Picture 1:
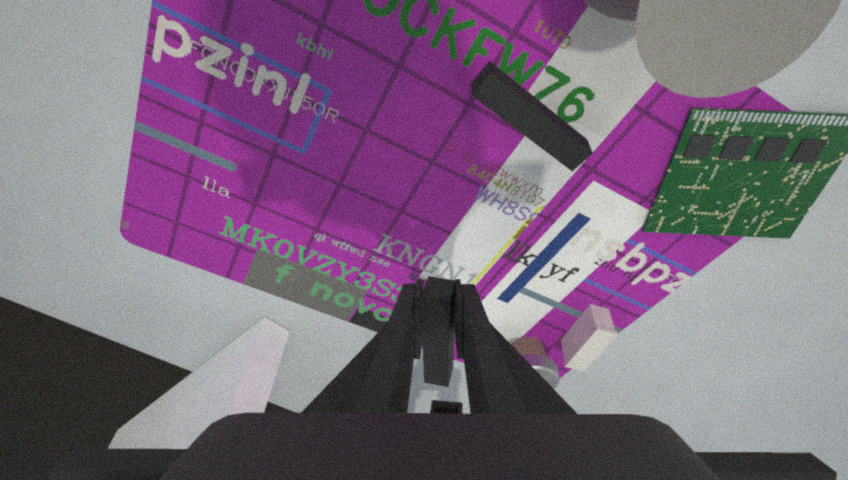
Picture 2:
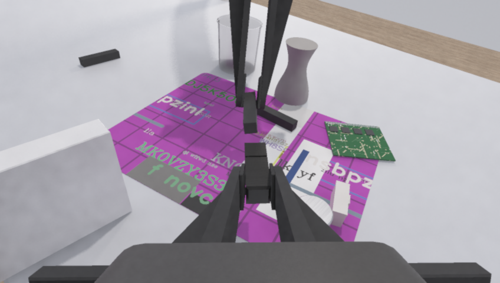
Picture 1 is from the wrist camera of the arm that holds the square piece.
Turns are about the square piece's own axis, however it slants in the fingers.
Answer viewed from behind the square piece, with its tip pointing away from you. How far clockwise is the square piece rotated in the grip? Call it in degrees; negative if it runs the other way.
13

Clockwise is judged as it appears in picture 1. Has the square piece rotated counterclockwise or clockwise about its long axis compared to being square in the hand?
clockwise

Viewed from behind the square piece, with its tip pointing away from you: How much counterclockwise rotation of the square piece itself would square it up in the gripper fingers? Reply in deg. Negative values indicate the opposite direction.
13
